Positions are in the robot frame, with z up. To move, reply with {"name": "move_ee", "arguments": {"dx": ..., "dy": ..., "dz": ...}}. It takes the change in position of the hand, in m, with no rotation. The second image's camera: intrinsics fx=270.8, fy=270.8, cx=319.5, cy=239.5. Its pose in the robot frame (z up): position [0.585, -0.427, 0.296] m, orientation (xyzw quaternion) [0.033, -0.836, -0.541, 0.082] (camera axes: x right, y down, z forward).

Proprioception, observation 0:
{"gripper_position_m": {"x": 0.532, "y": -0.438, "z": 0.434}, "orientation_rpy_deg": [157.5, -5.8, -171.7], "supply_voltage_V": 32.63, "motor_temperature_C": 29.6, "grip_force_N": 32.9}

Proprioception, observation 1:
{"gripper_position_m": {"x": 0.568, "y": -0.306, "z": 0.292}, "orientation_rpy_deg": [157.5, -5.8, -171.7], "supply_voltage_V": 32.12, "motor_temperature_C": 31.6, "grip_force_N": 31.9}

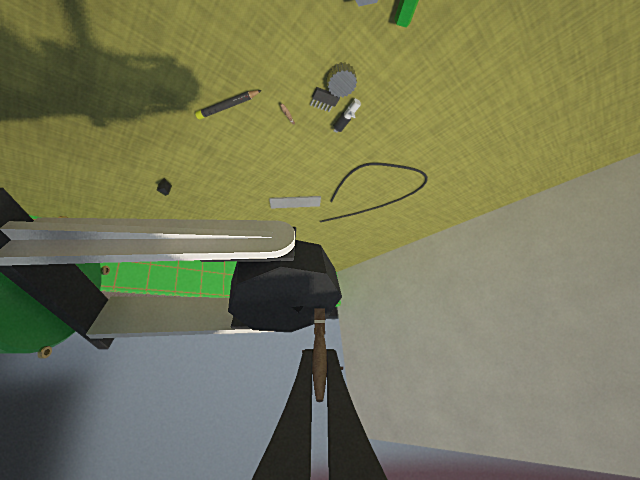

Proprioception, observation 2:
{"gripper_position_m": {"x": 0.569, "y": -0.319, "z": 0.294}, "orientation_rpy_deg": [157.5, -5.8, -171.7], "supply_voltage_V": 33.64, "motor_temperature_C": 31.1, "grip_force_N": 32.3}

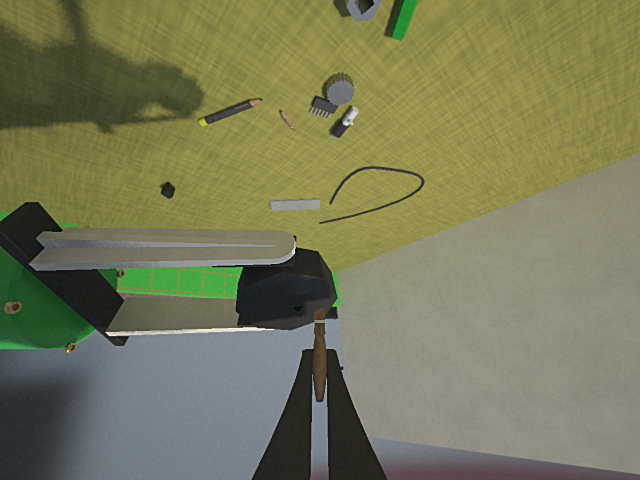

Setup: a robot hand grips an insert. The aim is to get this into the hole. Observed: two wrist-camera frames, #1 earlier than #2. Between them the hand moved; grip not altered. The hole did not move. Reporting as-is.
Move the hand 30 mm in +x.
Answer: {"name": "move_ee", "arguments": {"dx": 0.030, "dy": 0.000, "dz": 0.000}}
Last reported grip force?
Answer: 32.3 N
